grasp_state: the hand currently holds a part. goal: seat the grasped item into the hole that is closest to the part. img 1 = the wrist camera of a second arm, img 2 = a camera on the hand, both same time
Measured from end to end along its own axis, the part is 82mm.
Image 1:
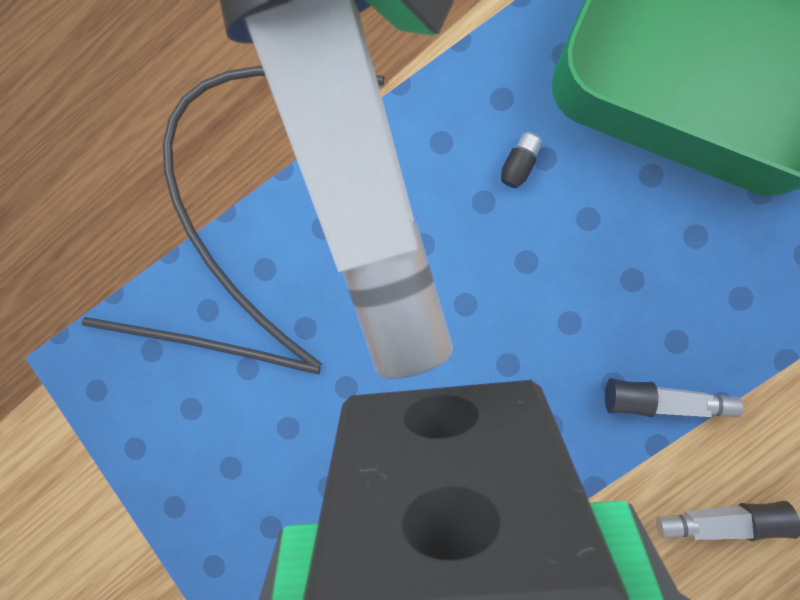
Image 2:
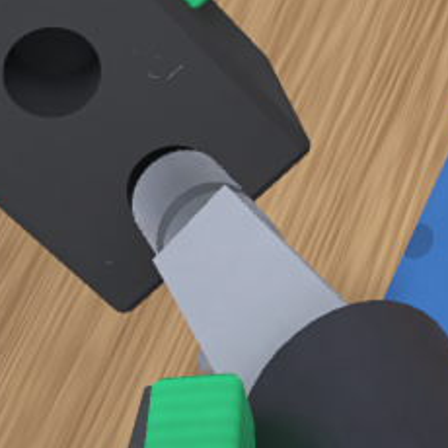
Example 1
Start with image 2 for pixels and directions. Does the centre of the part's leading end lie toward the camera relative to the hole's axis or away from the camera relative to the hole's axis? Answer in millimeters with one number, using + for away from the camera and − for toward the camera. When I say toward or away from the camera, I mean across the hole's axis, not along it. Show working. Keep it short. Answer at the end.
Image 2: tip at (179,195), hole at (172,187)
Image 1: tip at (414,360), hole at (440,415)
Let g be the gap along the axis, d the offset away from image 2's camera, and s the offset to the right in image 2
s ≈ 0.7 mm
In image 2 it looks 1.2 mm out along the axis: 0.43 g + 0.9 d = 1.2
In image 1 it looks 9.4 mm out along the axis: 0.83 g + 0.47 d + 0.3 s = 9.4
Solving: g = 14.1 mm, d = -5.4 mm
So: -5.4

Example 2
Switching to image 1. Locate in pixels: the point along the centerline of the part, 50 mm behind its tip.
(318,52)

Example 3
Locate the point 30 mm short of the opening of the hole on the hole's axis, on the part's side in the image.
(425,261)

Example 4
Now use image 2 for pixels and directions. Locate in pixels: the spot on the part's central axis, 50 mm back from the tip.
(329,387)

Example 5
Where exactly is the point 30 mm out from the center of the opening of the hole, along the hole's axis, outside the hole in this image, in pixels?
(190,289)

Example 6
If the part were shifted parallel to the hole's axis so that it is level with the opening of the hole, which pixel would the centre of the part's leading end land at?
(171,155)

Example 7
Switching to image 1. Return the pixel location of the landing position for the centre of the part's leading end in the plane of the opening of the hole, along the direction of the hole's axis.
(422,430)

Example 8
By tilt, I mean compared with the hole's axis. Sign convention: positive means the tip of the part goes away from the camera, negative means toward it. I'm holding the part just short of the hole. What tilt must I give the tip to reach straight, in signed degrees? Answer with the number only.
7

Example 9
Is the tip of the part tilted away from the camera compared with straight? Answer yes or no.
no
